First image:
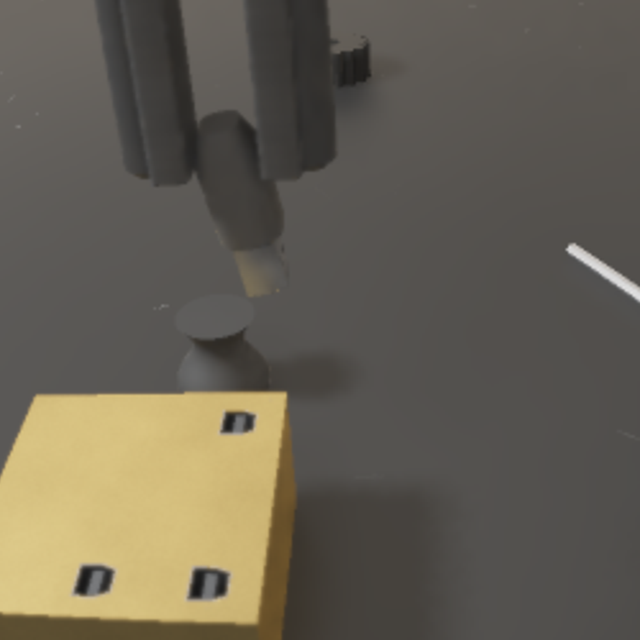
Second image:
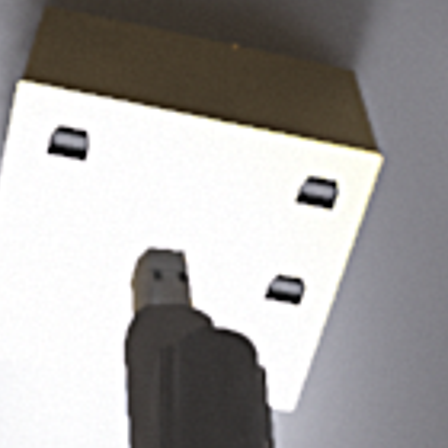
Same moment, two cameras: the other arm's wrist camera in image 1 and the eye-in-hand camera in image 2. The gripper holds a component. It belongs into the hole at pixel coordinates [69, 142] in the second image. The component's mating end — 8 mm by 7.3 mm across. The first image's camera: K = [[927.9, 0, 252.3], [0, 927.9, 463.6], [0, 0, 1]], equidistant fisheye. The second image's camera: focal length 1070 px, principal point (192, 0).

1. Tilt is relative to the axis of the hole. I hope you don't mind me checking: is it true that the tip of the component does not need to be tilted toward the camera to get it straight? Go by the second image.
Yes
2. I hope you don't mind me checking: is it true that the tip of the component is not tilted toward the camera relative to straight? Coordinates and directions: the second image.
No
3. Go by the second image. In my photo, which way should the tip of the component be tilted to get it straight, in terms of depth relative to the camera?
Away from the camera
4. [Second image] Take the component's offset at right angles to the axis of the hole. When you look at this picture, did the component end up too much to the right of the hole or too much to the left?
right
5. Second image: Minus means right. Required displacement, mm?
17 mm
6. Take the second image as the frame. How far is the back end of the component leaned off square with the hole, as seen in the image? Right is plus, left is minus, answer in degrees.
7°
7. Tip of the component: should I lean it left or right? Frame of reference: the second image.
Right.
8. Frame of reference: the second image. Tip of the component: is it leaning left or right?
Left.
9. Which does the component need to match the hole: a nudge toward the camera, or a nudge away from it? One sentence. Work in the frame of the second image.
It needs a nudge away from the camera.
